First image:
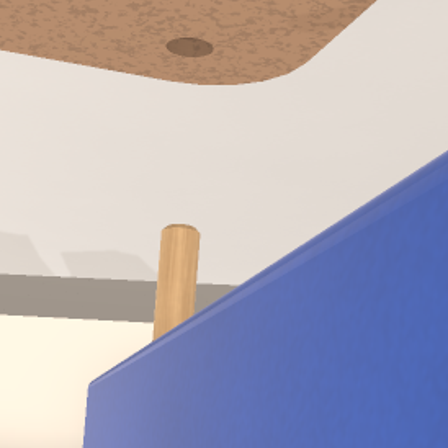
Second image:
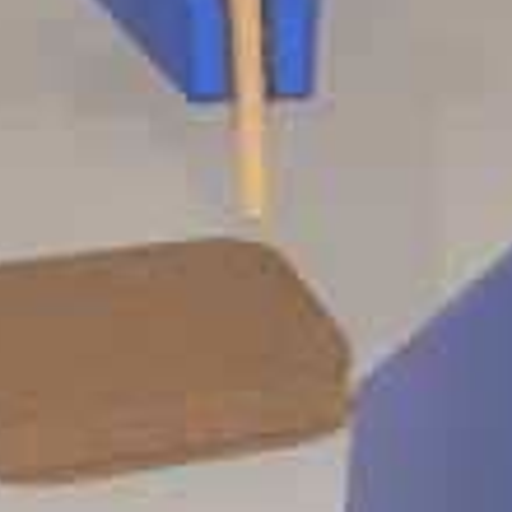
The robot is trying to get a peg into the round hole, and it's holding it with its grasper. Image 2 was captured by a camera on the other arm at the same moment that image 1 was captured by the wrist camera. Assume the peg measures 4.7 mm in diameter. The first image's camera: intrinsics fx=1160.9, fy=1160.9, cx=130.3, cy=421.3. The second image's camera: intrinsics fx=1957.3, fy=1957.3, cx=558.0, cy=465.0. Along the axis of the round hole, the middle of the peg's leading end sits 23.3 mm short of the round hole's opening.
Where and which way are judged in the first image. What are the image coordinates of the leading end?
[181, 227]
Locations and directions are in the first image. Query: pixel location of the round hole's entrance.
[189, 47]
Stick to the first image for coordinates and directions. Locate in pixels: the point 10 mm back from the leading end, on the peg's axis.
[174, 308]
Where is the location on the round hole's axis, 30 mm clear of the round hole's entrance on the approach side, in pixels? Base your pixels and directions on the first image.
[170, 284]
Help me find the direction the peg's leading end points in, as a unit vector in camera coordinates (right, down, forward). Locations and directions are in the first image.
[0.08, -0.99, 0.08]
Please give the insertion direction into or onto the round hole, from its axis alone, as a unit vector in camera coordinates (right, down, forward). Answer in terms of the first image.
[0.08, -0.99, 0.08]
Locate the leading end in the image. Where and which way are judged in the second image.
[255, 217]
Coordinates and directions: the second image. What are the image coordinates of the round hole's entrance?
[264, 355]
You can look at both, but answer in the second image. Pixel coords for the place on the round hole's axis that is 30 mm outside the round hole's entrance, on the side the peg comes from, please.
[255, 180]
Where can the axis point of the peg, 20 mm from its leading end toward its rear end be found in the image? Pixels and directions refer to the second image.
[249, 95]
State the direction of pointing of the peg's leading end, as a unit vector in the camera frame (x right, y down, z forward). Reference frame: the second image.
[-0.02, 0.88, 0.47]
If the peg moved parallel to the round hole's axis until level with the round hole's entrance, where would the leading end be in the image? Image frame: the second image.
[262, 351]
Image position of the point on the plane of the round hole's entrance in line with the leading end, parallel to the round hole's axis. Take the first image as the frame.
[196, 42]
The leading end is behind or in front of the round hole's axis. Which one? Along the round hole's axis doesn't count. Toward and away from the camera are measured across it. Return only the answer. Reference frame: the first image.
In front
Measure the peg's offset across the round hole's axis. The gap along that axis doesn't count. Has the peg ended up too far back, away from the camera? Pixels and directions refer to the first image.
No
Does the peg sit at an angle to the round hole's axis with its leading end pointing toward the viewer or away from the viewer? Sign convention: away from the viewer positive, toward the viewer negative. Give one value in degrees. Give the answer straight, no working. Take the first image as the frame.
0
